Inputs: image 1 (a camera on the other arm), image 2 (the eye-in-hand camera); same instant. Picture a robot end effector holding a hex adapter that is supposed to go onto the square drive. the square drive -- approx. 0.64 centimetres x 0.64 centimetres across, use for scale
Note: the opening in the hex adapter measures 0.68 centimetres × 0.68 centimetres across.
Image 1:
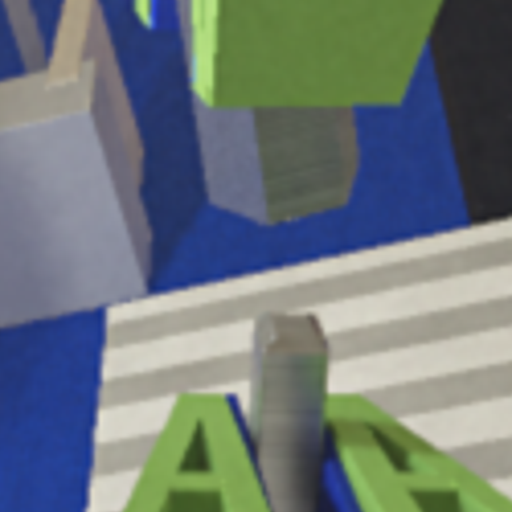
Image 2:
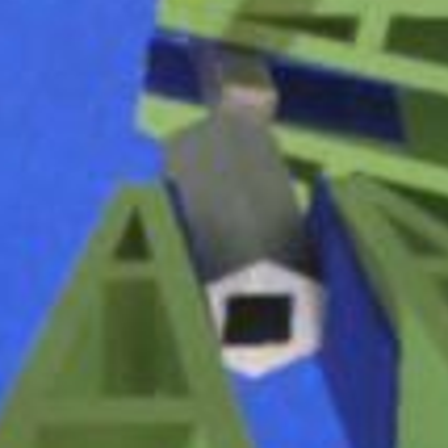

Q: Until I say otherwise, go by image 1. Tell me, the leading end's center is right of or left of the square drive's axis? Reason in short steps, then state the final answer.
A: Leading end at (285,185), square drive at (292,323)
Gap along the axis ≈ 11.8 mm
Pushed straight on, it lands at (277,298)
Its miss has a component of 16.0 px left
Scale that way ≈ 10.75 px/mm
Offset = 16.0 / 10.75 = 1.5 mm
Answer: left

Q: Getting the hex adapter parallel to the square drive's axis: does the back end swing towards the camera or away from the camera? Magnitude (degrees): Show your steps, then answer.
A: If it were straight, the hex adapter would be seen about 66° from end-on
It's seen about 60° from end-on
Its back end leans 66 - 60 = 6° towards the camera, so its leading end points away from the camera
Answer: away, 6 degrees

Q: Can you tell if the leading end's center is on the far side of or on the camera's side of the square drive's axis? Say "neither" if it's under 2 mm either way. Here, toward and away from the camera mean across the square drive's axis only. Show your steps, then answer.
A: Image 1: leading end at (285,185), square drive at (292,323)
Image 2: leading end at (215,163), square drive at (246,118)
Let g be the gap along the axis, d the offset away from image 1's camera, and s the offset to the right in image 1
s ≈ -1.5 mm
In image 1 it looks 12.6 mm out along the axis: 0.88 g + 0.48 d = 12.6
In image 2 it looks 3.5 mm out along the axis: 0.44 g - 0.57 d - 0.7 s = 3.5
Solving: g = 11.7 mm, d = 4.8 mm
Answer: far side

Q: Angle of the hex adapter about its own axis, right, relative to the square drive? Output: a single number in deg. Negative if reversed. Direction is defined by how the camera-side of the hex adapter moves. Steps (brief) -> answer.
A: Across its leading end, its midline runs from (214,204) to (354,167)
Matched to the square drive, that would run from (212,198) to (358,173)
So it's rolled about 10° right
Answer: 10

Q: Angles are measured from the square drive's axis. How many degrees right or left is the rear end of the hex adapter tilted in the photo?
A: 10° left.

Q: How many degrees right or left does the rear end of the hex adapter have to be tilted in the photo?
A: 10° right.
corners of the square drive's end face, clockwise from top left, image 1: (260,310), (315,310), (324,337), (268,337)
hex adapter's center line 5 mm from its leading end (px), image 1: (278,138)
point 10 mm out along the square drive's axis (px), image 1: (298,226)
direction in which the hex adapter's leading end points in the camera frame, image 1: [0.19, 0.88, 0.43]
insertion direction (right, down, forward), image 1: [0.00, 0.93, 0.37]
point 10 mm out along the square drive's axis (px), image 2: (260,157)
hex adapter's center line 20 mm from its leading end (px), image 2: (250,290)
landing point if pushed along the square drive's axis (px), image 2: (202,116)
